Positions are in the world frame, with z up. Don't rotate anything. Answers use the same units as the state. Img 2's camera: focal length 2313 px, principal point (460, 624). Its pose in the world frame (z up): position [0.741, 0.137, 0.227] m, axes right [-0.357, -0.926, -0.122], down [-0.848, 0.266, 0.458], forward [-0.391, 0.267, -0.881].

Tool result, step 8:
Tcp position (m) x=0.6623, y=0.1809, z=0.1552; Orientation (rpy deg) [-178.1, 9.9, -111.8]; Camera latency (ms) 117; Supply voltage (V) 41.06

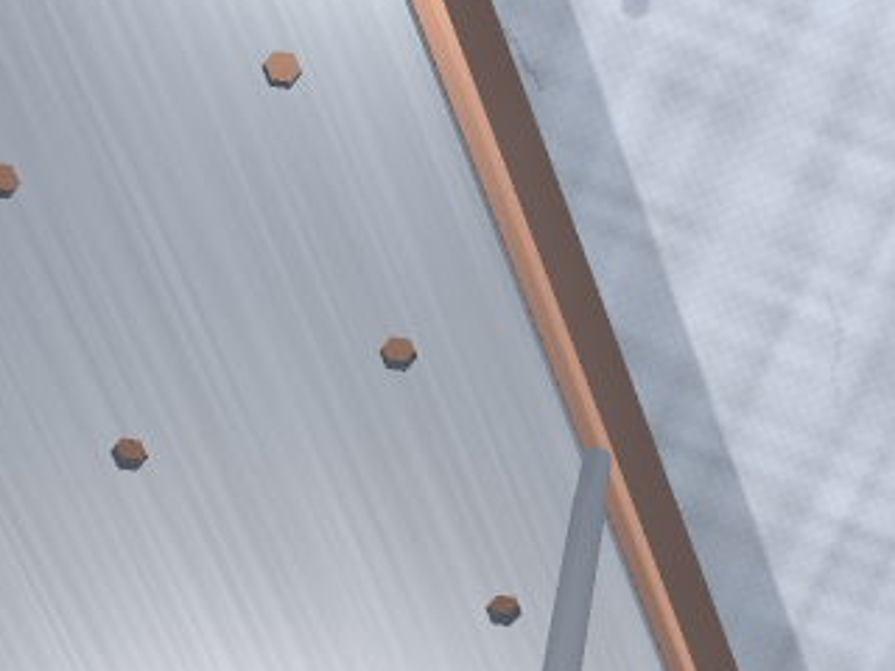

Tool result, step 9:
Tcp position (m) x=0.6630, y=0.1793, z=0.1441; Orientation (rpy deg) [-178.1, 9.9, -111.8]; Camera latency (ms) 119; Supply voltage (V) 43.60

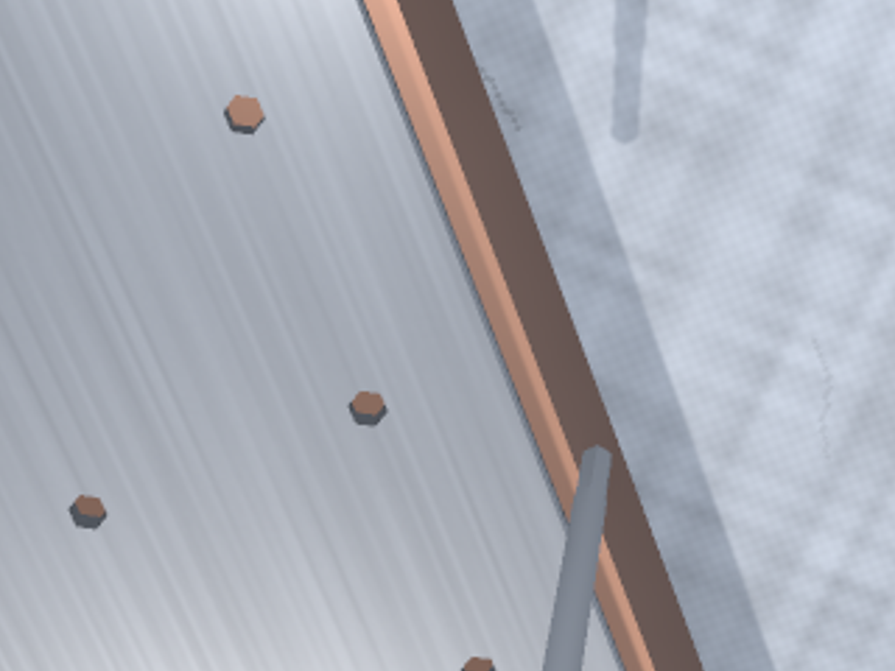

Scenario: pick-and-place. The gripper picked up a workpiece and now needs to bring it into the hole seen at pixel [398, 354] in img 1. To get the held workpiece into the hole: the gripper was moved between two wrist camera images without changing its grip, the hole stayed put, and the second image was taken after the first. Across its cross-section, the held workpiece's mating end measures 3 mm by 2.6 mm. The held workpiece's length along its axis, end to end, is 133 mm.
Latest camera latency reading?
119 ms
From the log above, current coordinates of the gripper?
x=0.6630, y=0.1793, z=0.1441
